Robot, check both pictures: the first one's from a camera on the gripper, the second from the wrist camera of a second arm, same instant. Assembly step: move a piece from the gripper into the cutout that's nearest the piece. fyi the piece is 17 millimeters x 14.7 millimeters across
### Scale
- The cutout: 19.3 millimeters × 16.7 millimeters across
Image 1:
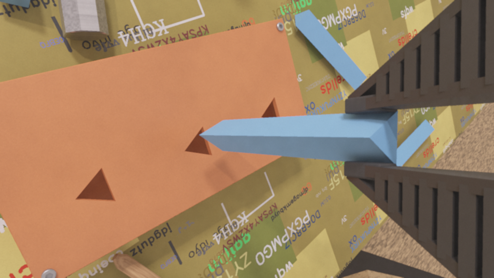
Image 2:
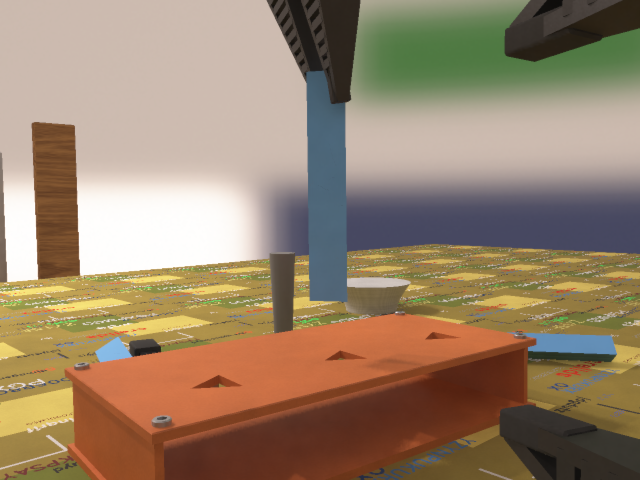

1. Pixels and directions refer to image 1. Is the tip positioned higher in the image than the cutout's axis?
yes

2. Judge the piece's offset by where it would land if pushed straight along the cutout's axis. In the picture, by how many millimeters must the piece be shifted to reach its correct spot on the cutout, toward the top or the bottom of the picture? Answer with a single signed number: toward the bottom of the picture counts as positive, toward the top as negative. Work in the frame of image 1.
+5.4 mm

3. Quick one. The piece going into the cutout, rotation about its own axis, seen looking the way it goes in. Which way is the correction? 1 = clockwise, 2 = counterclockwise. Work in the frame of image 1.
2

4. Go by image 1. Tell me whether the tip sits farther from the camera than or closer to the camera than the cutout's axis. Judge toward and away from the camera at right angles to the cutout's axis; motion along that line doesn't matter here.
closer
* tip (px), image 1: (215, 135)
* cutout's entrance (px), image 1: (200, 144)
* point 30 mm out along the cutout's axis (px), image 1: (227, 145)
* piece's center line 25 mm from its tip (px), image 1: (242, 135)
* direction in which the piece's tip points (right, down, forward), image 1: [-0.60, -0.02, 0.80]
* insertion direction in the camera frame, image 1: [-0.60, -0.02, 0.80]
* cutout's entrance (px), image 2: (344, 356)
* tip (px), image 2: (330, 299)
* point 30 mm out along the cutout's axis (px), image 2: (343, 288)
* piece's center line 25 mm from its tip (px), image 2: (330, 243)
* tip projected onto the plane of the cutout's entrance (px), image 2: (331, 354)
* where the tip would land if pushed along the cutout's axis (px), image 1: (194, 135)

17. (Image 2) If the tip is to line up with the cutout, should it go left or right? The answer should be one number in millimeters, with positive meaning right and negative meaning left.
5.6
